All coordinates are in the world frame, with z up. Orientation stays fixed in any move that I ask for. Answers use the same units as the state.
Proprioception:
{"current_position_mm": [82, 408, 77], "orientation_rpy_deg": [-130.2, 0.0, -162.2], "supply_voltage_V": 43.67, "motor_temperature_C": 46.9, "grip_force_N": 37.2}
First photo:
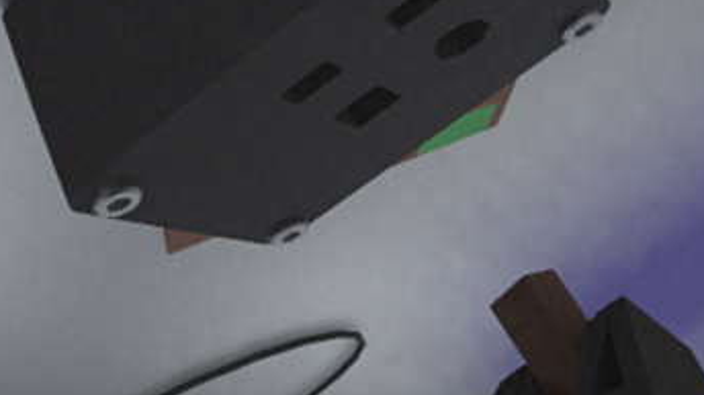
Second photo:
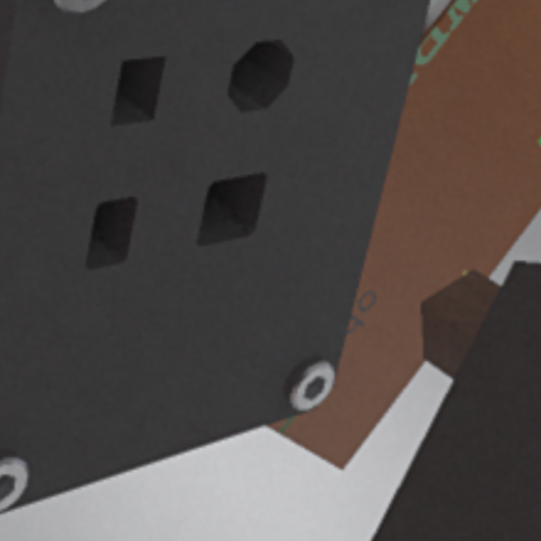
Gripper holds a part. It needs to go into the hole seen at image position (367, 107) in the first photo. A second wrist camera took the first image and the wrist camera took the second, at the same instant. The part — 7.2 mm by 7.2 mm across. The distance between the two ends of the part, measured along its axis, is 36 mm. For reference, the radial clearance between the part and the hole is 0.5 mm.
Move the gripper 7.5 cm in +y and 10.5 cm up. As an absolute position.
[82, 483, 182]
